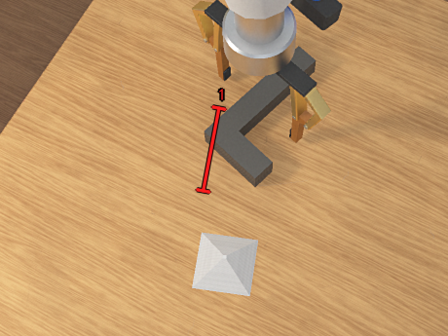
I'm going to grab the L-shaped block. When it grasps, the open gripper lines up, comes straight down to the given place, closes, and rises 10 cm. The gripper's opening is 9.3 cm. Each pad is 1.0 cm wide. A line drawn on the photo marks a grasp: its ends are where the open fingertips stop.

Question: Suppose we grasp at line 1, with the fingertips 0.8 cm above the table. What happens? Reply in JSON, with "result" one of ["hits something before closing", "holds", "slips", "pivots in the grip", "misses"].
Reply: {"result": "slips"}
